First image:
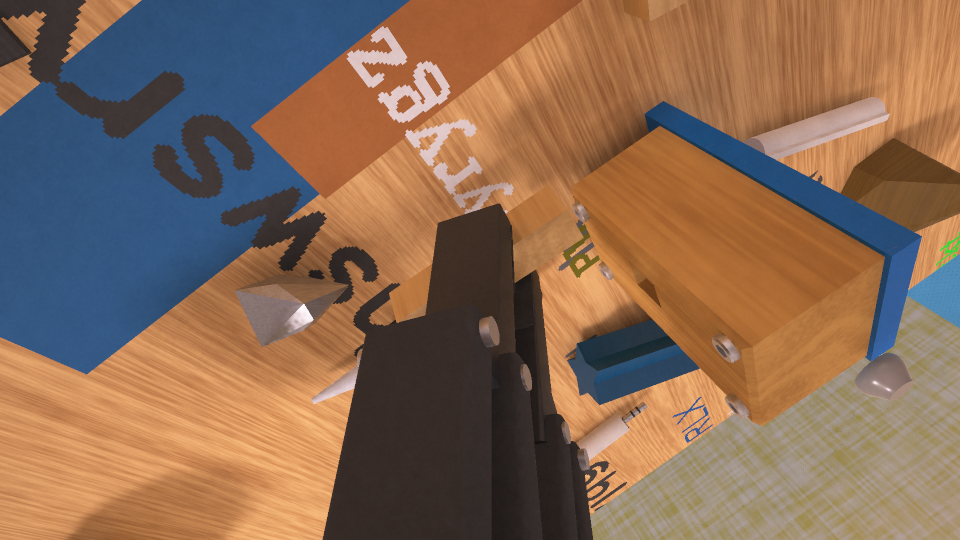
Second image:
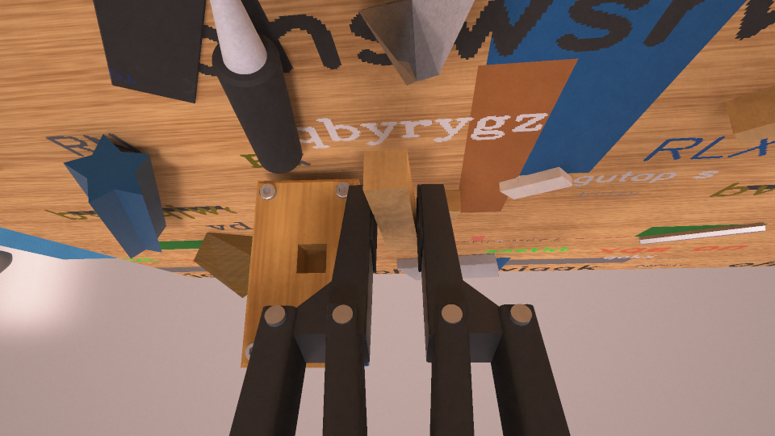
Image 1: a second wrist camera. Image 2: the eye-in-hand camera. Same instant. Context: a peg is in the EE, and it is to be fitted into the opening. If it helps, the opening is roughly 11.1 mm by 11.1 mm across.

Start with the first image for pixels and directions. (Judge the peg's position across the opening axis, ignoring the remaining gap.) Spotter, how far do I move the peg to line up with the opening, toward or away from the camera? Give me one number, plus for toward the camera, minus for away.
-22.6 mm
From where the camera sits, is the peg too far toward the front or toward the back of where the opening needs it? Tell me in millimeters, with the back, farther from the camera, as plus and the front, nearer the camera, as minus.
-22.6 mm
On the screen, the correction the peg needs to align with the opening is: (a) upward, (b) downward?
(b) downward
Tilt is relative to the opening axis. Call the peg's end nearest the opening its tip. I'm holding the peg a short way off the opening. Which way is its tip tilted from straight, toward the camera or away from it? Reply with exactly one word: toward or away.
toward
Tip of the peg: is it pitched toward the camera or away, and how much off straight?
Toward, 7.2°
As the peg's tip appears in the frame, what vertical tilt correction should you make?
Tip tilted up
